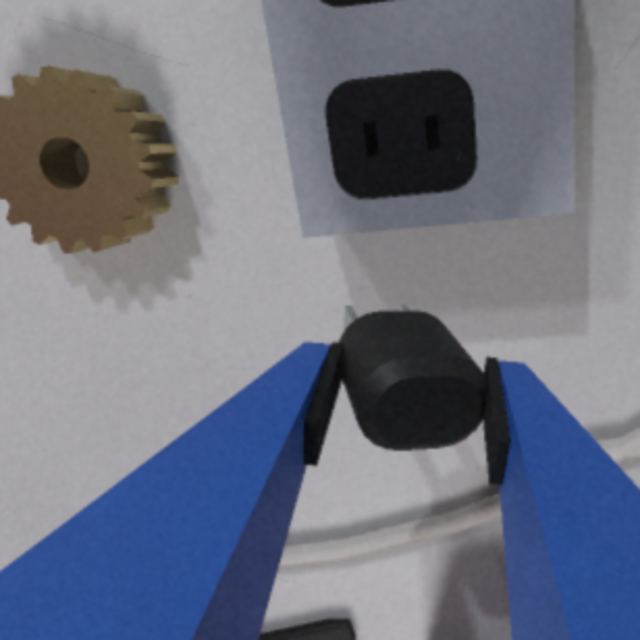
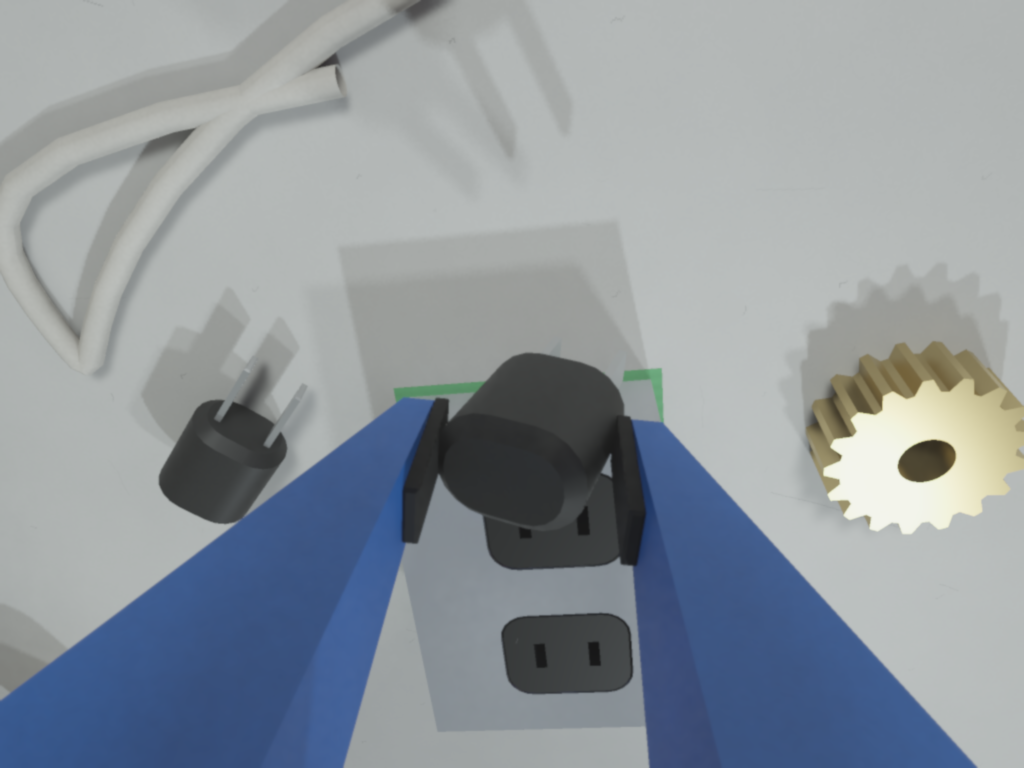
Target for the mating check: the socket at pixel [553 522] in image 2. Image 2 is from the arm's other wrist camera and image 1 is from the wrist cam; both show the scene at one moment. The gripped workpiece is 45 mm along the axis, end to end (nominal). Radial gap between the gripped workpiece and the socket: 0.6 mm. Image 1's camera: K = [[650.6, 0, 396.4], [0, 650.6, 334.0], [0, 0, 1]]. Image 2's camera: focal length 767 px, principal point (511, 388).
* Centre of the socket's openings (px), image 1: (401, 137)
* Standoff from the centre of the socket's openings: 2.3 mm
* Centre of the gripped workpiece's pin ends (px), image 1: (374, 317)
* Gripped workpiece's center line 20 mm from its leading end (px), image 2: (556, 404)

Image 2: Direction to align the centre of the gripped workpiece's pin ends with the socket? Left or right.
Left
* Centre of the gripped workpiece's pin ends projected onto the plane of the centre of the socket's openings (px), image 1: (375, 313)

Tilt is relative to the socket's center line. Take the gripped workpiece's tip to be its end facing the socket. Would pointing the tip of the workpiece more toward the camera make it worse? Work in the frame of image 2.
Yes

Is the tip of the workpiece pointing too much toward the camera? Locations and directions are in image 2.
Yes

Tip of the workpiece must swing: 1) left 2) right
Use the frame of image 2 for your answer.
1

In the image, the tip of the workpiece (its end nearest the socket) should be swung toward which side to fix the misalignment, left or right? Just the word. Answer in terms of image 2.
left

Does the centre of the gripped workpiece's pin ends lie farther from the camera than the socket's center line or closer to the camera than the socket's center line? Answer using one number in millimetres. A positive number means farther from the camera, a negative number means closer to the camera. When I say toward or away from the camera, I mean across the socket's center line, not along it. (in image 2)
-39.4

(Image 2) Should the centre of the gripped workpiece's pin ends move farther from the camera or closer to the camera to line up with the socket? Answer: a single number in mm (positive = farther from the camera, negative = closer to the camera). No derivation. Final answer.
39.4
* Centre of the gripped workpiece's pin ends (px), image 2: (589, 357)
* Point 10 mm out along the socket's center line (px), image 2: (552, 550)
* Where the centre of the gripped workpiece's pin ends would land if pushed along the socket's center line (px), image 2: (588, 353)
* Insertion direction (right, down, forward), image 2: [0.07, -0.42, 0.91]

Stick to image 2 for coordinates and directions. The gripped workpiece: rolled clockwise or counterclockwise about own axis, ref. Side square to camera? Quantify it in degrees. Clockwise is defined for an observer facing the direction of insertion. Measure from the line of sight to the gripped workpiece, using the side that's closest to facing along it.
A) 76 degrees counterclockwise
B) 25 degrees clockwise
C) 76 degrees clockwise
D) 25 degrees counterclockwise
D
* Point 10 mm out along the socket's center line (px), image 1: (398, 145)

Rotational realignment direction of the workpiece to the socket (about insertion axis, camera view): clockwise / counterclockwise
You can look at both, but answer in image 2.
counterclockwise

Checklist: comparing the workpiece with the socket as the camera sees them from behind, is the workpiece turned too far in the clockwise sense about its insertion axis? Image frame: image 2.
Yes

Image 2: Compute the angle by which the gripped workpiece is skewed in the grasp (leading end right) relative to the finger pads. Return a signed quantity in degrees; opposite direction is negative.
17
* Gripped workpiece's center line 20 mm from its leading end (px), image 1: (394, 351)

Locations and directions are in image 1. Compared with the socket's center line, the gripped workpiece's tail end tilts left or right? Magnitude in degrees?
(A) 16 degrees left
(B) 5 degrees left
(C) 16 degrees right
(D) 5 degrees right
C

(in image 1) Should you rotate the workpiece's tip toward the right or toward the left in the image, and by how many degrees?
Toward the right, 16°
